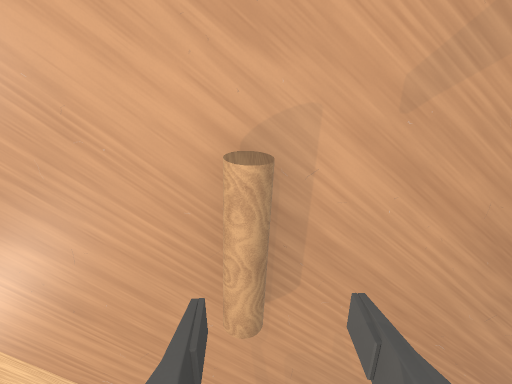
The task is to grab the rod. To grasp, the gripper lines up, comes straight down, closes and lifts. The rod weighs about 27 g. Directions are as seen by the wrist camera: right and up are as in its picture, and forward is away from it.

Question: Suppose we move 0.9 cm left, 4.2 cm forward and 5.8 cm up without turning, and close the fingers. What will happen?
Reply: It's held firmly, and lifts cleanly.

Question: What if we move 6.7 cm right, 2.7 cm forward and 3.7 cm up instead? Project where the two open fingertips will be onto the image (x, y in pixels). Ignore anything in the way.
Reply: [372, 204] and [482, 201]

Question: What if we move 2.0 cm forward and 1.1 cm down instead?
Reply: [214, 320] and [333, 316]

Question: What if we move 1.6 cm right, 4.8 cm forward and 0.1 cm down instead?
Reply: [255, 277] and [351, 274]

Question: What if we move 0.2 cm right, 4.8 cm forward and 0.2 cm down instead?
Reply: [227, 278] and [323, 275]

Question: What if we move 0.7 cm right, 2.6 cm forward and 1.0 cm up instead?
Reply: [232, 266] and [345, 262]

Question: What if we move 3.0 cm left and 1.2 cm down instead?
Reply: [119, 350] and [262, 345]
